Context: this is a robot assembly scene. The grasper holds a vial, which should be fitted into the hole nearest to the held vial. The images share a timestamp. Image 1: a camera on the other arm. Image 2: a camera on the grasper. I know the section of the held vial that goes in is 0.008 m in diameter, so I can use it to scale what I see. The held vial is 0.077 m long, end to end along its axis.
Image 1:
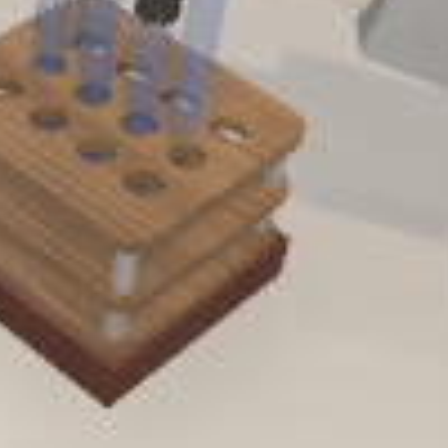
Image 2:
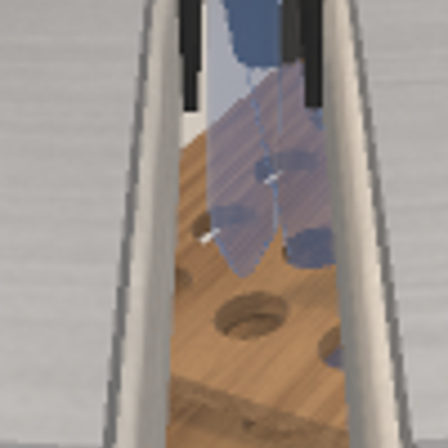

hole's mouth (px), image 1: [187, 156]
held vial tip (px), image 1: [181, 137]
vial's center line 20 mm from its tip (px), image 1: [196, 57]
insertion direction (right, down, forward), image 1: [-0.08, 0.70, 0.71]
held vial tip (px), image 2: [242, 273]
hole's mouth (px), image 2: [251, 315]
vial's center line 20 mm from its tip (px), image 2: [243, 142]
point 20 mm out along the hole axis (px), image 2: [220, 190]
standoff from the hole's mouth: 0.5 cm
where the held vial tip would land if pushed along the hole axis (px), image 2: [250, 304]
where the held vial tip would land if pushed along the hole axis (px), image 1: [177, 154]
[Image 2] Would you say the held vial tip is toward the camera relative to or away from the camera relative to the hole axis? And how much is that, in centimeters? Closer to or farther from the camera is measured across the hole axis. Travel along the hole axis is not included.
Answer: 0.2 cm away
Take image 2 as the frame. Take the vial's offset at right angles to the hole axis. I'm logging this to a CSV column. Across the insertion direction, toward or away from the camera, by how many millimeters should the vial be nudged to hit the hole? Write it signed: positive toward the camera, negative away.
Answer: 2
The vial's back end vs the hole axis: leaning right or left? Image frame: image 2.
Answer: right
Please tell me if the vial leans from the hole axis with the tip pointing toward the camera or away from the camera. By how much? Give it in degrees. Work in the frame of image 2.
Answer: 2° away
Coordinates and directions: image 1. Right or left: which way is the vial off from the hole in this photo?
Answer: It's off to the left.
